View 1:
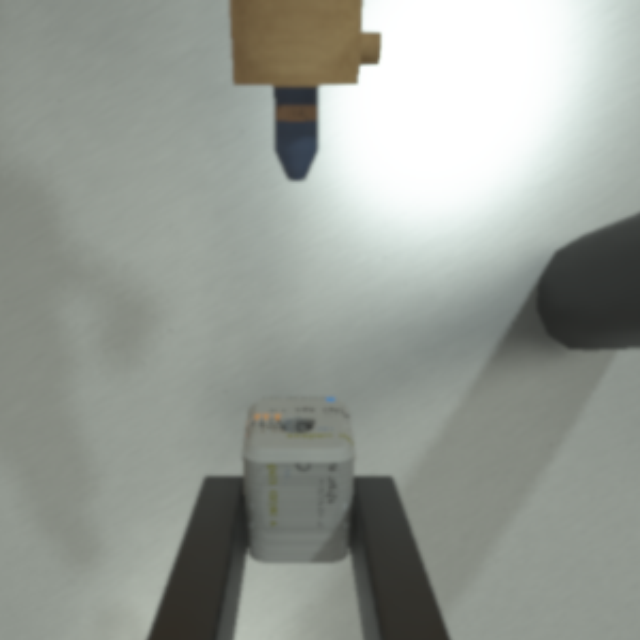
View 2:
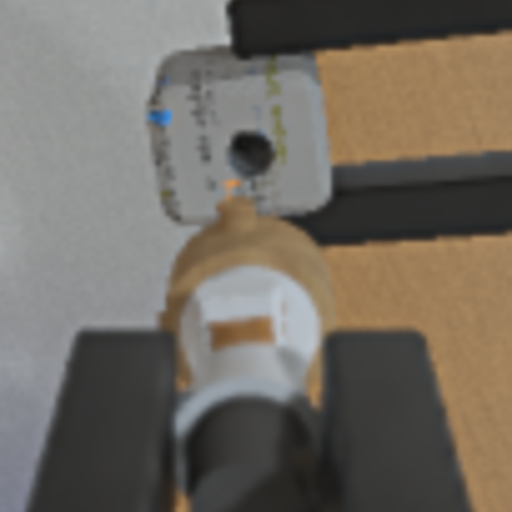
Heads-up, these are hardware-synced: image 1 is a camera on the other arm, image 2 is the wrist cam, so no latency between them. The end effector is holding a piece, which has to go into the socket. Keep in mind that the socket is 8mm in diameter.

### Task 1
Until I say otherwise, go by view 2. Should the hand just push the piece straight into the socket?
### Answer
Yes. It's lined up and straight, so guide it straight in.
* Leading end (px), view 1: (296, 179)
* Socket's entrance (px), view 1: (296, 424)
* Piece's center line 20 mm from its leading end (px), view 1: (296, 40)
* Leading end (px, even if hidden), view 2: (250, 255)
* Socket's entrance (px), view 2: (250, 155)
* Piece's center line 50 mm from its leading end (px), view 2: (249, 414)
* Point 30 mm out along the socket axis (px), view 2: (250, 210)
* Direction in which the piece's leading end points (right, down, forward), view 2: [0.02, -0.43, 0.90]
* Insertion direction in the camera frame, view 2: [0.02, -0.43, 0.90]
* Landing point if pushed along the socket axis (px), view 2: (250, 155)
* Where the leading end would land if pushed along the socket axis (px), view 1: (296, 424)
